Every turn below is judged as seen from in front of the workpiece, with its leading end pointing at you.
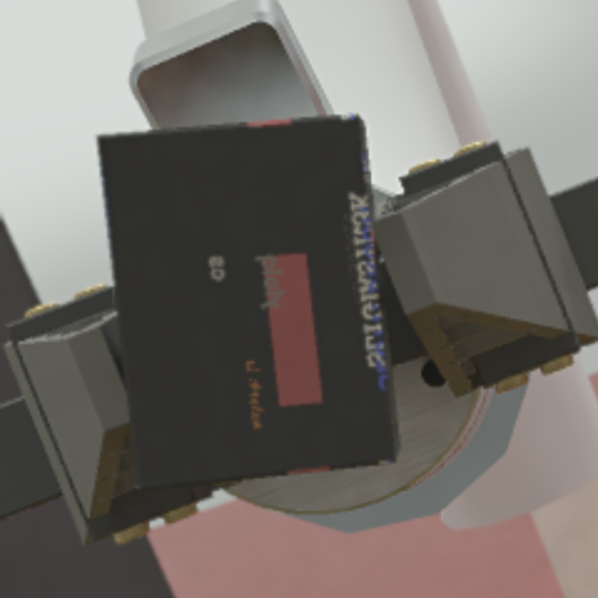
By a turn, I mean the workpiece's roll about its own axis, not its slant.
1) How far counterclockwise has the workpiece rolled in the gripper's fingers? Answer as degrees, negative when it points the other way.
-16
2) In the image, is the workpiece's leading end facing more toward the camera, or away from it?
toward
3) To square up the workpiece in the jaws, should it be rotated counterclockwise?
yes
